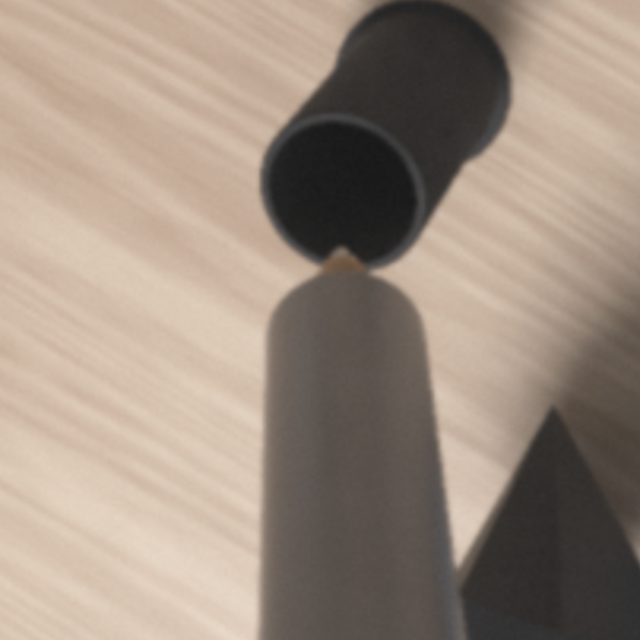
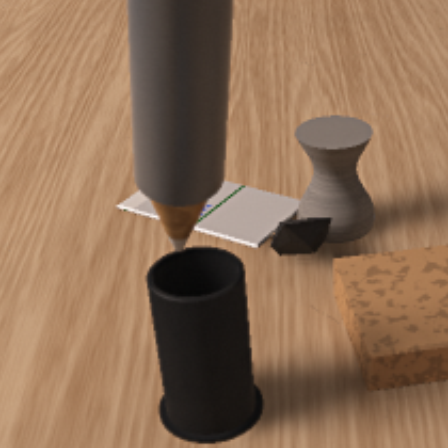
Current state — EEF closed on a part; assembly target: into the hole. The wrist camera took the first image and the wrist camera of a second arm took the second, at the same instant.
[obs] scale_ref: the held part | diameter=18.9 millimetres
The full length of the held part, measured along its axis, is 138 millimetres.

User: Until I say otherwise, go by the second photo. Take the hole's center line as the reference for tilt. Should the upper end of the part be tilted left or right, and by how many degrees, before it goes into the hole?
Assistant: Left, 5 degrees
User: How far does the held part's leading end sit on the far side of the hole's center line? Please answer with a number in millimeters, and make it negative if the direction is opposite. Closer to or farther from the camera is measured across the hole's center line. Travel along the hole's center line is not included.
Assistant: -3.9
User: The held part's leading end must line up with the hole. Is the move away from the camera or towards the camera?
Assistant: Away
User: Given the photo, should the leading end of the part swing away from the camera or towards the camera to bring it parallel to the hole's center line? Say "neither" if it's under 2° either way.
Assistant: Towards
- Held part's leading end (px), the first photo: (341, 254)
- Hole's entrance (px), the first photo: (341, 193)
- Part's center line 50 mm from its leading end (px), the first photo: (352, 466)
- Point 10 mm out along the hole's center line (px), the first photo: (319, 224)
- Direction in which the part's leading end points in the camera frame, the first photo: [0.00, -0.33, 0.94]
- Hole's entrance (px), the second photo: (195, 271)
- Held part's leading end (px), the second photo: (178, 248)
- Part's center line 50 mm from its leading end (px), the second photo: (179, 73)
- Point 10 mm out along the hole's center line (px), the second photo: (190, 235)
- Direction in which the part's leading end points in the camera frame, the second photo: [0.00, 0.61, 0.79]
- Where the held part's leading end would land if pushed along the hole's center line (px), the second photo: (183, 282)
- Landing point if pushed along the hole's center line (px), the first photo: (361, 225)
